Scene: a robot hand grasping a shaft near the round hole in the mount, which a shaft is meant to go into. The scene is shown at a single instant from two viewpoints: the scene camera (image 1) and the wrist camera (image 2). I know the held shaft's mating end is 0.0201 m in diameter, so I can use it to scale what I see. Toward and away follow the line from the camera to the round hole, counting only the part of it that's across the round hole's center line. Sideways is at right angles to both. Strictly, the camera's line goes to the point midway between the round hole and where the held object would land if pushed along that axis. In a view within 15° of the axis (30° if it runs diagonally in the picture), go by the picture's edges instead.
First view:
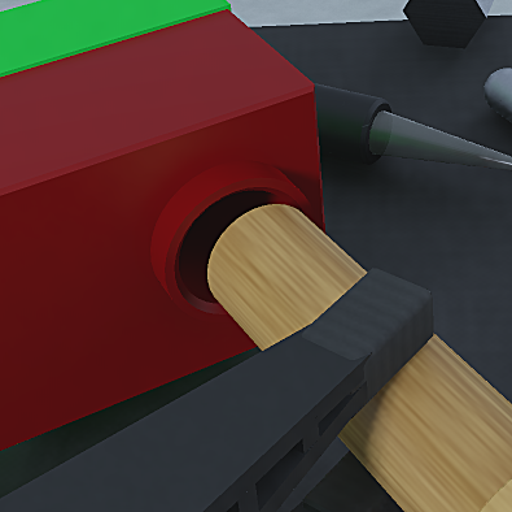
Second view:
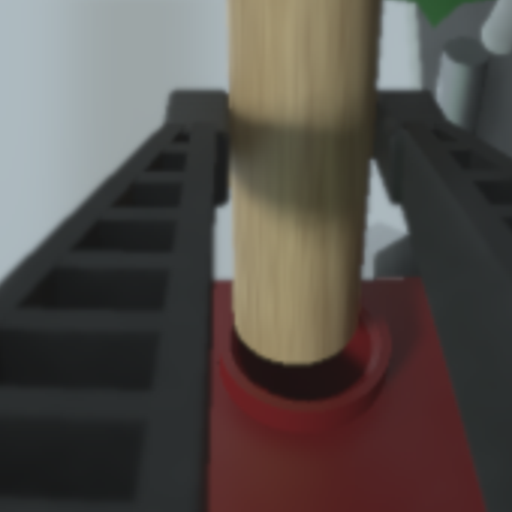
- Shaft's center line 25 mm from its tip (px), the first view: (334, 332)
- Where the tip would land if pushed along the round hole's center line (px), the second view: (295, 335)
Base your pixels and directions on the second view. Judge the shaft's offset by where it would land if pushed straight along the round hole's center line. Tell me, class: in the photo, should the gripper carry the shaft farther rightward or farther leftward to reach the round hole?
It should carry it farther rightward.
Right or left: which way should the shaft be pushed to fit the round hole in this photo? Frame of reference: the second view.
It should be pushed to the right.
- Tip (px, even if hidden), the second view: (296, 323)
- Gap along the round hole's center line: 3.4 mm
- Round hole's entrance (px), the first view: (242, 251)
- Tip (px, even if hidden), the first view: (256, 252)
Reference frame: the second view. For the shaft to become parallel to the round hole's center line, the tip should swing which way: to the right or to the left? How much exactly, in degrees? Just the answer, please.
2° left
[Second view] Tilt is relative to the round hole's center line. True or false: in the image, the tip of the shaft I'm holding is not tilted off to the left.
True
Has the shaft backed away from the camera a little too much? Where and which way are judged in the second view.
Yes
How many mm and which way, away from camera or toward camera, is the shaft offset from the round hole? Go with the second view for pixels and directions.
0.8 mm away from the camera.
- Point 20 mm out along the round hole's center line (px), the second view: (312, 260)
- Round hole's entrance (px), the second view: (305, 340)
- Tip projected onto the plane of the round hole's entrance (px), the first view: (247, 242)
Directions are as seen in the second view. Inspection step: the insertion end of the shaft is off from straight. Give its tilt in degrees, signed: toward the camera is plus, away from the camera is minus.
2°
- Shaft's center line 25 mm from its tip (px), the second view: (299, 213)
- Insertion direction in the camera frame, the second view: [0.03, 0.78, 0.62]
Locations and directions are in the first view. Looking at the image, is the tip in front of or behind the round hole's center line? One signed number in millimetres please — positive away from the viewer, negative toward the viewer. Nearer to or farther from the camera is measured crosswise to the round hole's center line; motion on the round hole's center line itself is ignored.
-1.0
